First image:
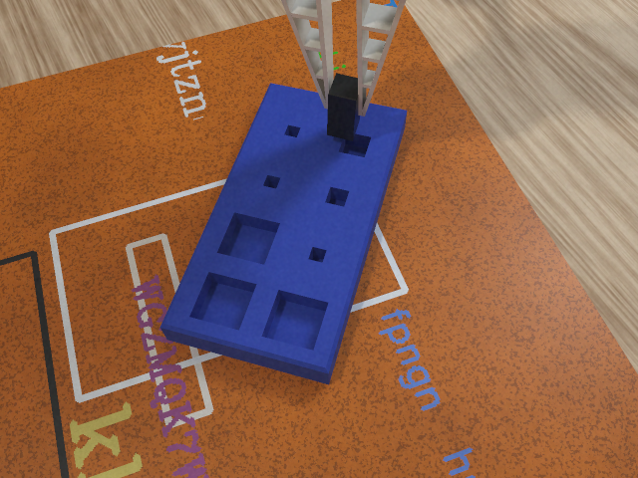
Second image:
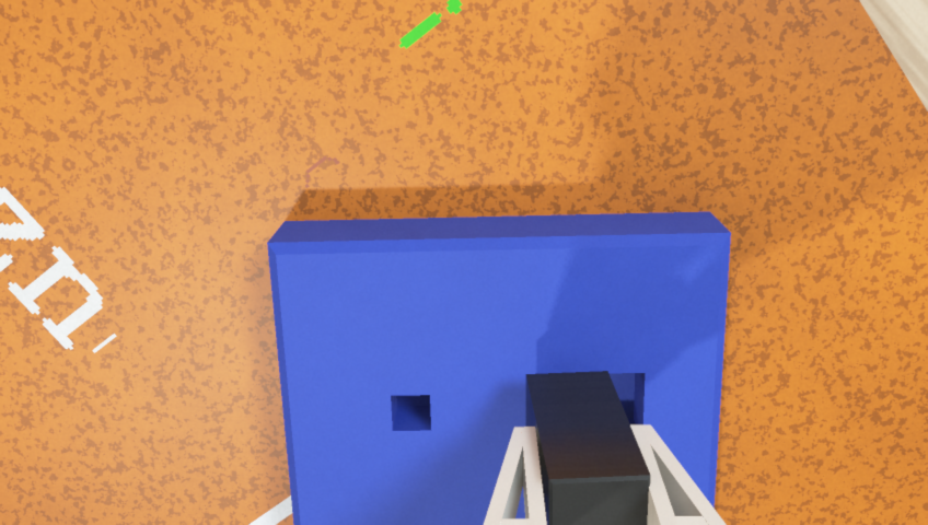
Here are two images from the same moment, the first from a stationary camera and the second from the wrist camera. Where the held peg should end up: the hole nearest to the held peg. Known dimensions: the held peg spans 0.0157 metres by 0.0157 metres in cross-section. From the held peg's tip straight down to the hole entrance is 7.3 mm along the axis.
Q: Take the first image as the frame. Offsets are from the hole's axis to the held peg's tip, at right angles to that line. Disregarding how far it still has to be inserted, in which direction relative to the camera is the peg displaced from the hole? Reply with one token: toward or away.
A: away

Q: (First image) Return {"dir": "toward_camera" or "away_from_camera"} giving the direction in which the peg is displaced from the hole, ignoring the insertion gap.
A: {"dir": "away_from_camera"}

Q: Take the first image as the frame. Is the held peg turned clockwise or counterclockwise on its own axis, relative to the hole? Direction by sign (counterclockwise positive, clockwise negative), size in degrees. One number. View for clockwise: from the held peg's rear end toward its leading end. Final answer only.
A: 0

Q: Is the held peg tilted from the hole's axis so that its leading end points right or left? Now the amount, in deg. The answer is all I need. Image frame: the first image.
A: Left, 2°

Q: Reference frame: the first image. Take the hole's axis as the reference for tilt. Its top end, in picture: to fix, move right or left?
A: left

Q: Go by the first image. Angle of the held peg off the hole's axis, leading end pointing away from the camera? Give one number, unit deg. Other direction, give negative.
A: +3

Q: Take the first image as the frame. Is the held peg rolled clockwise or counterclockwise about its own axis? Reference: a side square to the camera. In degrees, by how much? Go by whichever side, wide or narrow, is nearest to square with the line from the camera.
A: Clockwise, 12°
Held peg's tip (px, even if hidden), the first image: (343, 128)
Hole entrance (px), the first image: (354, 144)
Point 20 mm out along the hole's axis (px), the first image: (355, 122)
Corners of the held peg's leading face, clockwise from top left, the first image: (334, 116), (358, 121), (351, 140), (327, 135)
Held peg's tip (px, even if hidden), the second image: (566, 407)
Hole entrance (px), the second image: (604, 409)
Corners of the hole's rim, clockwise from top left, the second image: (565, 374), (645, 372), (642, 444), (564, 445)
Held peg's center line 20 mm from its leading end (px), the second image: (582, 463)
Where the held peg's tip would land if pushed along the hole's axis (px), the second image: (562, 391)
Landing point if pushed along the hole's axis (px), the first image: (343, 136)

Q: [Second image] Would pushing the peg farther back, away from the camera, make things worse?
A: No
